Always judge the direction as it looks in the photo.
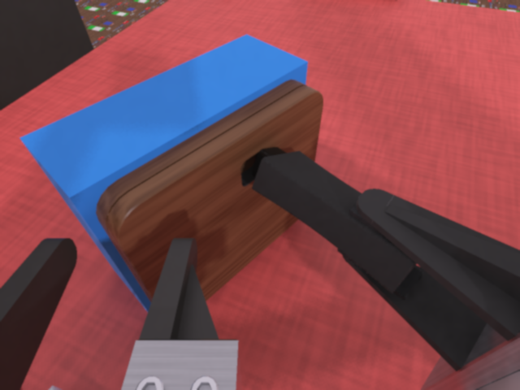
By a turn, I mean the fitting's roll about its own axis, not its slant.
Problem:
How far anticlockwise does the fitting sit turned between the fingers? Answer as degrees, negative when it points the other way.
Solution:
-27

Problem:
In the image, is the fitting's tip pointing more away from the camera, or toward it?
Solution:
Away

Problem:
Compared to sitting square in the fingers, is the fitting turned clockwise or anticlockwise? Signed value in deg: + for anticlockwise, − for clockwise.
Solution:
-27
